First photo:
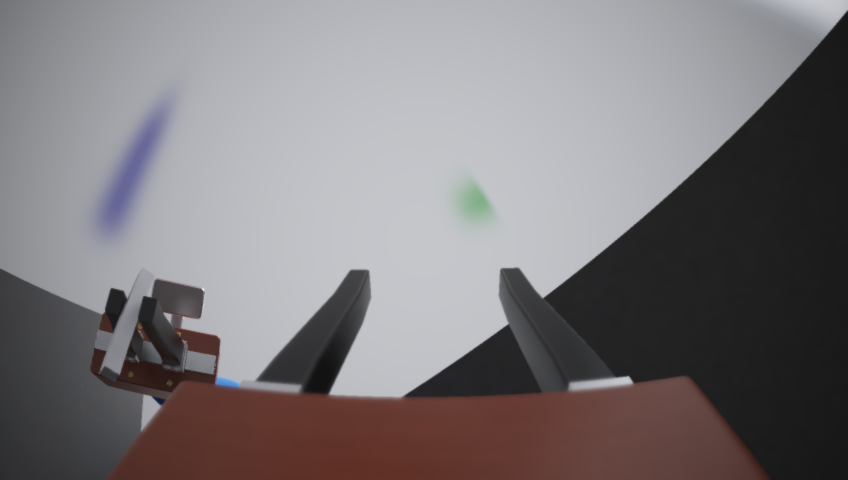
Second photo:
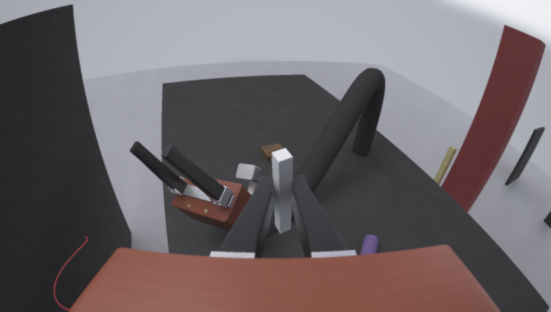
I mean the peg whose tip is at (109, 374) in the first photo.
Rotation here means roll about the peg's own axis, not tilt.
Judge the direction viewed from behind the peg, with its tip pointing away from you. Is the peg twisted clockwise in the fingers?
No

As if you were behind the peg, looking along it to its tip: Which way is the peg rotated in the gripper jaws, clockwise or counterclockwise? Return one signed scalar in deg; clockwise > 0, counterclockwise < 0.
-27

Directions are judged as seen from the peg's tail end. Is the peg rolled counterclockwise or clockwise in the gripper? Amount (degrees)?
Counterclockwise, 27°

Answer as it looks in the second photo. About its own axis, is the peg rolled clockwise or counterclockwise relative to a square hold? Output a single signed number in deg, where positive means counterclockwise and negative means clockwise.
27
